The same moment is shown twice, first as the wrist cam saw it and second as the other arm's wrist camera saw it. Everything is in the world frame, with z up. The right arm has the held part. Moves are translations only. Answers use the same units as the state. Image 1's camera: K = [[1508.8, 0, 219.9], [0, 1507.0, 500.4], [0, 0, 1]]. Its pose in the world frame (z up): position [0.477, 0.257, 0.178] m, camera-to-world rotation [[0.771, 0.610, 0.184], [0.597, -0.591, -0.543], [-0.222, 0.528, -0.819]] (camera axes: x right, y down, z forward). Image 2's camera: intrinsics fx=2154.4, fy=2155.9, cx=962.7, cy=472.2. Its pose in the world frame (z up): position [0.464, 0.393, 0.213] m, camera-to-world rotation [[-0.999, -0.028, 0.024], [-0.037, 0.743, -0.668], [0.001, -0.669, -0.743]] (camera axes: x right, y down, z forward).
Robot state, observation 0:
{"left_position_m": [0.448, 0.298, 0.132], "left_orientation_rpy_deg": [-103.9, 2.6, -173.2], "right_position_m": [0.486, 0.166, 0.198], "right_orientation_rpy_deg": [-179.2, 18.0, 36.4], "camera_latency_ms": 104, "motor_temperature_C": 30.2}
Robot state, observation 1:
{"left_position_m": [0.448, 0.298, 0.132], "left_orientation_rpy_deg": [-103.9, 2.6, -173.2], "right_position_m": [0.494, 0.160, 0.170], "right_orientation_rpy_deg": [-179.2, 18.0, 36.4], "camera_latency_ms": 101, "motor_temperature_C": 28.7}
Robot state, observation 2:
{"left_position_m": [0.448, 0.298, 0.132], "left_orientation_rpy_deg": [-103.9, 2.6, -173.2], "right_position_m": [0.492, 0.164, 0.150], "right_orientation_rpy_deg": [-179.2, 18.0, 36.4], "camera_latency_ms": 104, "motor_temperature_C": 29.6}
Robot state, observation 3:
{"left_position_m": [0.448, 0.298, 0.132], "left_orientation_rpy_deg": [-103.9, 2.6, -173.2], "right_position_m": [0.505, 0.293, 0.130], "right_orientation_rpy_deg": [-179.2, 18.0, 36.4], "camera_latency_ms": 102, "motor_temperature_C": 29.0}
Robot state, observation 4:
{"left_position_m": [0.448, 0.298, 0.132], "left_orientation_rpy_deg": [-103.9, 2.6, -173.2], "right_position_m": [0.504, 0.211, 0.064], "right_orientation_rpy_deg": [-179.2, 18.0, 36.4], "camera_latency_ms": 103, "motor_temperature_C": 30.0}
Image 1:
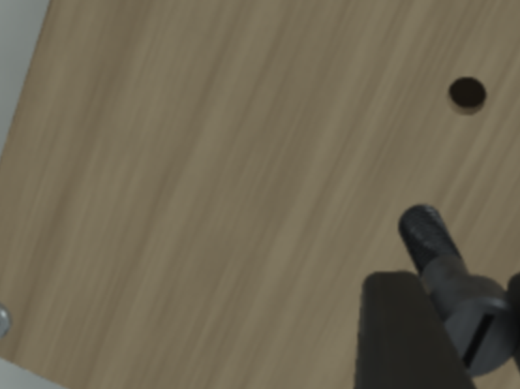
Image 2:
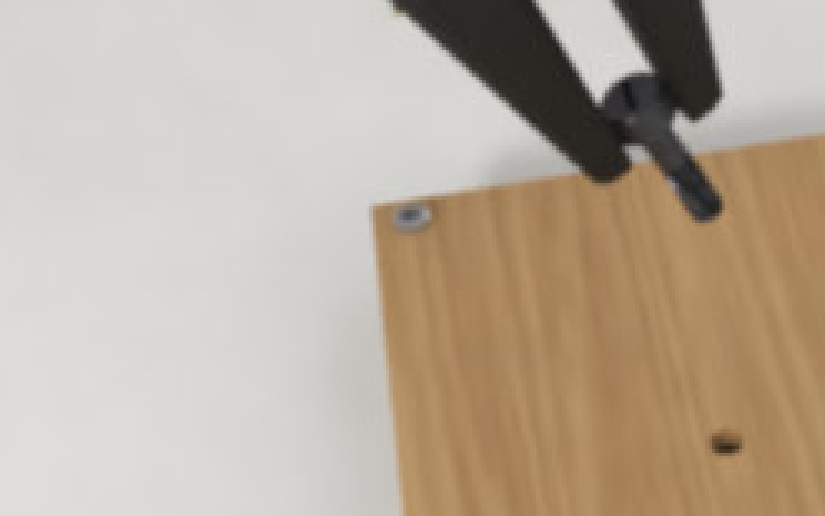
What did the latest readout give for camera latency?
103 ms

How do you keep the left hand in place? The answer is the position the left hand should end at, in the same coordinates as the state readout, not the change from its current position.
[0.448, 0.298, 0.132]

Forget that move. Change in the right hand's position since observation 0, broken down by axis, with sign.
[0.018, 0.045, -0.134]

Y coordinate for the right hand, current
0.211
